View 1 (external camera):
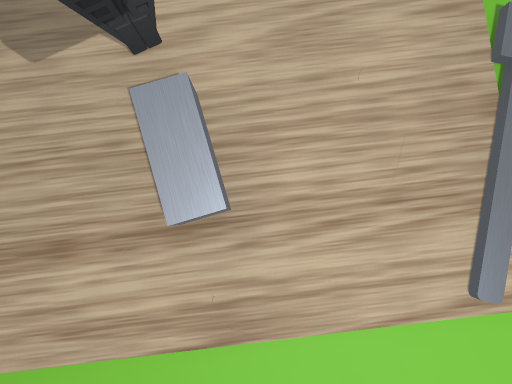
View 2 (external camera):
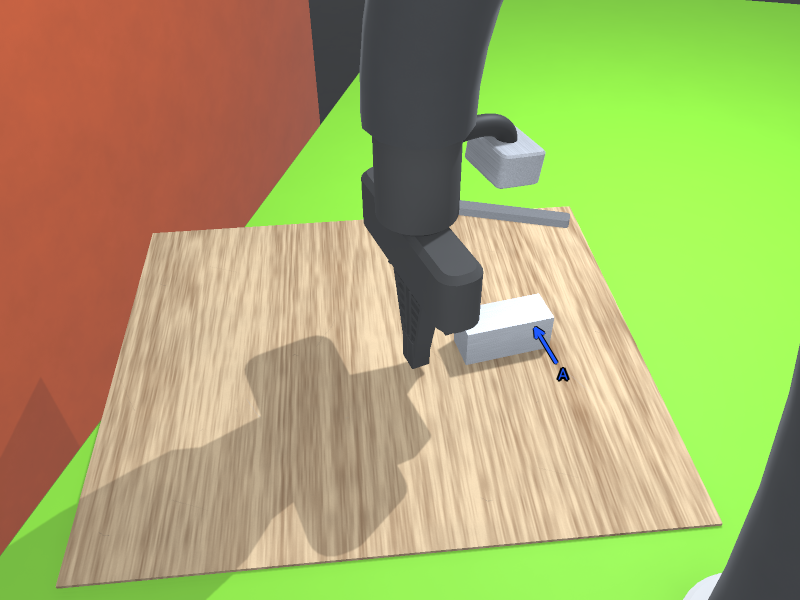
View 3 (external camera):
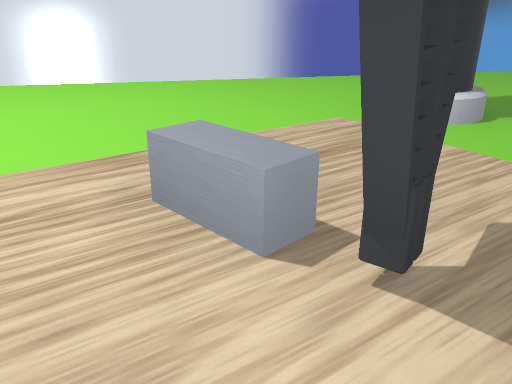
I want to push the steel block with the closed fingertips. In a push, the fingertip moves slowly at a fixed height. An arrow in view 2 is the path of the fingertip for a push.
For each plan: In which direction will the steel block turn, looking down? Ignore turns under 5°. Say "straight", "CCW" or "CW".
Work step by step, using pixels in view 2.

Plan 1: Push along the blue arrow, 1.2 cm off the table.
Center of mass: (502, 328)
Path: (555, 362) to (535, 328)
Looking along the push, its line passes 2.7 cm right of the center of mass.
Pushing on the right turns it counterclockwise.
Answer: CCW
